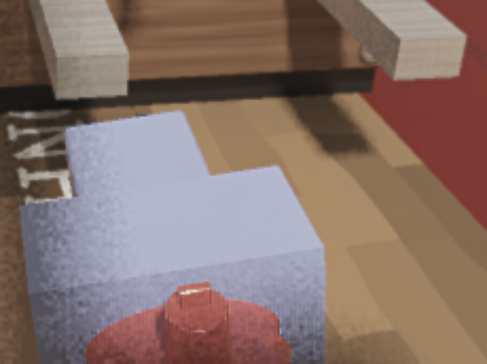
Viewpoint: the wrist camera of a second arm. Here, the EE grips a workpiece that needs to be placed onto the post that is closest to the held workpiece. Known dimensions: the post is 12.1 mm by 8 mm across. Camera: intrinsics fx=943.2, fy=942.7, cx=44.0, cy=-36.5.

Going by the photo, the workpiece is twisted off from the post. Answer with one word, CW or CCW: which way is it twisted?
CCW
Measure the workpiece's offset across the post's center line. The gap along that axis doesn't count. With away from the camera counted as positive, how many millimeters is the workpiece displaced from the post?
-2 mm
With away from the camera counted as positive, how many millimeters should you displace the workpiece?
2 mm
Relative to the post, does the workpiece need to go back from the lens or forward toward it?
Back from the lens, 2 mm.
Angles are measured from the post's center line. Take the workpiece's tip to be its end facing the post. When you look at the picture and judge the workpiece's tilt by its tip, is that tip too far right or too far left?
The tip is too far right.
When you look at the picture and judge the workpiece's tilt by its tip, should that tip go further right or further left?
The tip should go further left.
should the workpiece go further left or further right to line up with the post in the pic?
further left
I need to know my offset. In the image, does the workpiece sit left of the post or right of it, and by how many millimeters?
Right of it, 1 mm
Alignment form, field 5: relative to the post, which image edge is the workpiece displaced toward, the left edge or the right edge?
Right edge
